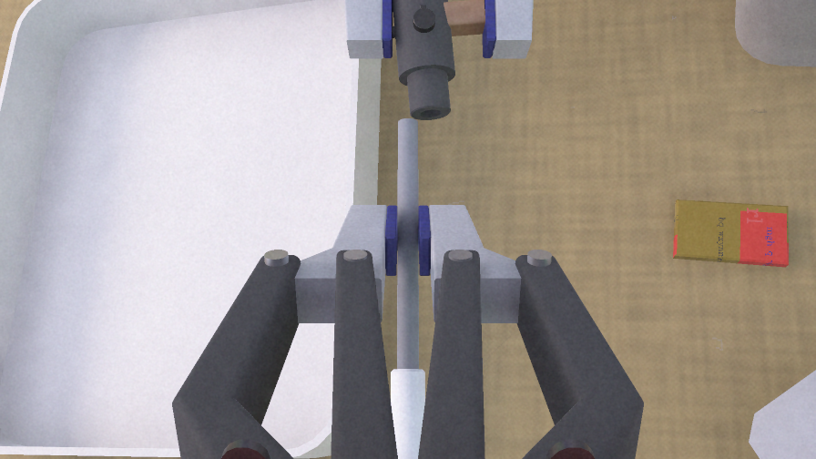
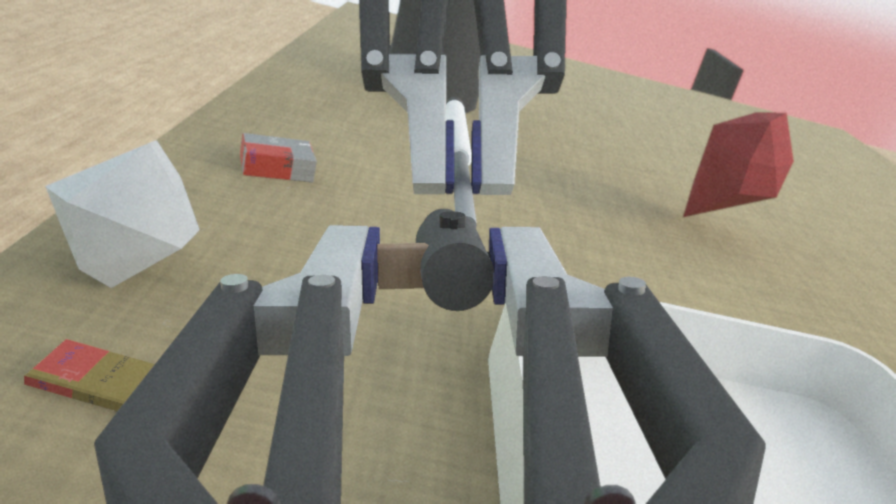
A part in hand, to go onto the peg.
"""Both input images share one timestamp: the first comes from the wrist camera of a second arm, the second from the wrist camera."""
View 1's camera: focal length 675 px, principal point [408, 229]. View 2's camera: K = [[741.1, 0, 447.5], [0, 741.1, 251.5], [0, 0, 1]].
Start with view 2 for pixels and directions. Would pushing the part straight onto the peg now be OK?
No. Swing the part's rear end 5° to the left and 4° further from the camera, pivoting on its leading end. Move the part 5.7 mm to the right and 0.5 mm further from the camera. Then push it straight on.
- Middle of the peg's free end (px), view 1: [408, 122]
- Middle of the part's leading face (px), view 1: [430, 113]
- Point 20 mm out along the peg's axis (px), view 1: [408, 51]
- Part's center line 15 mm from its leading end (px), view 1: [425, 58]
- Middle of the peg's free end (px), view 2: [466, 225]
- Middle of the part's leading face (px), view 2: [443, 228]
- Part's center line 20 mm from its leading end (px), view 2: [451, 254]
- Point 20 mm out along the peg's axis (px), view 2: [469, 257]
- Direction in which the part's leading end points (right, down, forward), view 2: [-0.10, -0.32, 0.94]
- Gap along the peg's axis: 2.3 mm
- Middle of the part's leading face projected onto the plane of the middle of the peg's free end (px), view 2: [443, 225]
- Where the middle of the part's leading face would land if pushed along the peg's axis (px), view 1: [430, 122]
